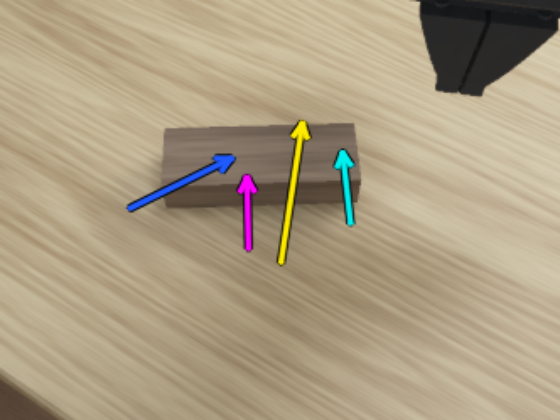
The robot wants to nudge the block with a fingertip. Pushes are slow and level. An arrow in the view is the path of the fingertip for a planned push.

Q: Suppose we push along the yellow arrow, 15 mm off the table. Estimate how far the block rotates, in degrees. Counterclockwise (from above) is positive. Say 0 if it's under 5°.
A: 46
